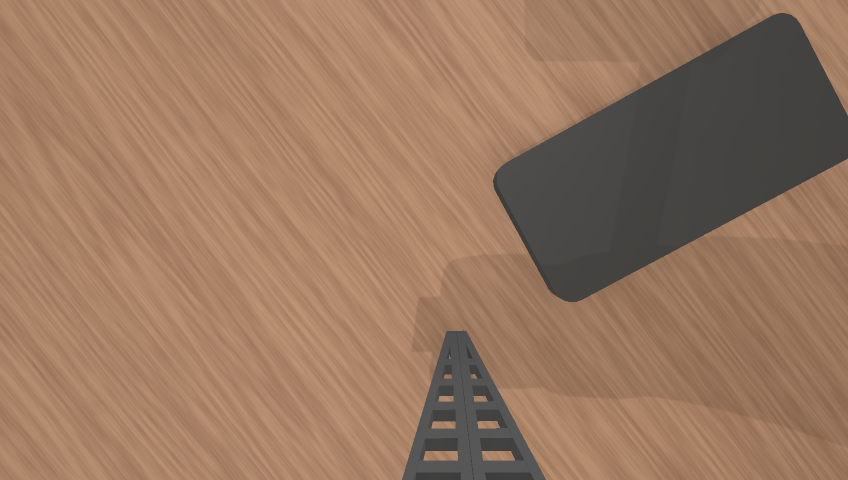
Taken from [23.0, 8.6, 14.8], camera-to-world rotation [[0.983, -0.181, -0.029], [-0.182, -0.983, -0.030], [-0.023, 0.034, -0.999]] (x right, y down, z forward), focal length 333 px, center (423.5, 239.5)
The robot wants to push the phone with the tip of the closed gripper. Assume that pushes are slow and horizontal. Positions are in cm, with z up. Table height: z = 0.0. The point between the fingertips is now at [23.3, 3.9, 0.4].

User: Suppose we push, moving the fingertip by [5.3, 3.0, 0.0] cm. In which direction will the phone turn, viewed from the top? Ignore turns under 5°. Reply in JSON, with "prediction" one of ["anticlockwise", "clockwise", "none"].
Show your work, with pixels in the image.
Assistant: The push goes from [456, 335] to [565, 246].
In the image, it goes mostly right.
The center of mass is at [667, 162].
The push's line passes through the center of mass.
Pushing right, through the center of mass, slides it with almost no turn.
Answer: {"prediction": "none"}
